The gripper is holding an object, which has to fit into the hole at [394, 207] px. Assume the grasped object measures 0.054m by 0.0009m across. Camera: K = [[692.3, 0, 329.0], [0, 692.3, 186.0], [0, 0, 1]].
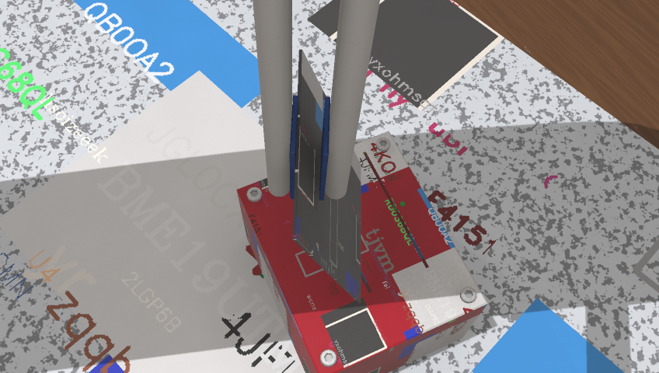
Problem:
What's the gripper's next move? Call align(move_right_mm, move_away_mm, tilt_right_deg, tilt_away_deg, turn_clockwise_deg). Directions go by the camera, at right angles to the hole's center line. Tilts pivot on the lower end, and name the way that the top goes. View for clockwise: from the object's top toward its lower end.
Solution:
align(11.1, 15.3, 13, 10, -26)
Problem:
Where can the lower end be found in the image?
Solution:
(359, 231)
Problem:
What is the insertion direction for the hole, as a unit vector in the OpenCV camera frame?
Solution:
[-0.02, 0.46, 0.89]
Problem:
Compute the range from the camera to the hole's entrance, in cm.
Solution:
27.1 cm
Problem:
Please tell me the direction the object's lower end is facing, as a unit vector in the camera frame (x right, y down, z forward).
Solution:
[0.23, 0.34, 0.91]
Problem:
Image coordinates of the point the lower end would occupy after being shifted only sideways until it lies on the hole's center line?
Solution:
(396, 201)
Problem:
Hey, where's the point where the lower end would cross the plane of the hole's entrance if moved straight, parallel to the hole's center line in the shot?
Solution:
(358, 237)
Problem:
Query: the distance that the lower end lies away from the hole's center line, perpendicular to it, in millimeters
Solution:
18.9 mm
